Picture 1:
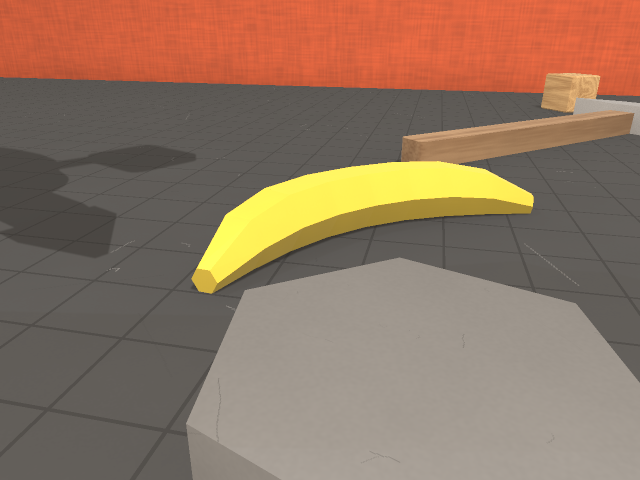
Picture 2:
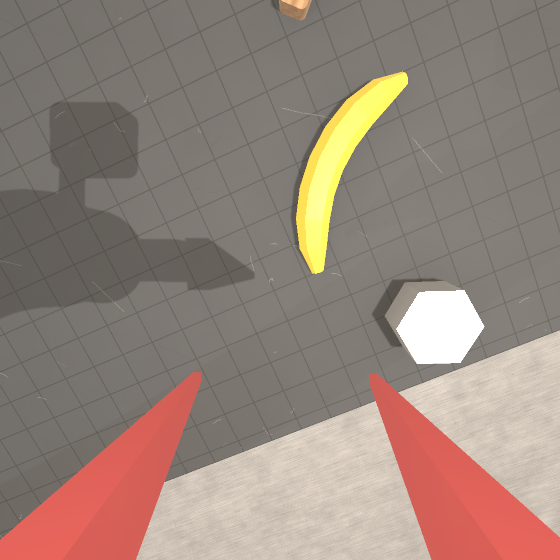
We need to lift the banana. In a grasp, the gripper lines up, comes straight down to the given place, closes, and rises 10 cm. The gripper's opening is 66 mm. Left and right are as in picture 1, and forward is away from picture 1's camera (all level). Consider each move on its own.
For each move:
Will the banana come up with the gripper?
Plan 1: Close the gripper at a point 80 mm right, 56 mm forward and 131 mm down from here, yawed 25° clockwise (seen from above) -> No.
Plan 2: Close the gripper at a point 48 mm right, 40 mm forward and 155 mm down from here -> Yes.
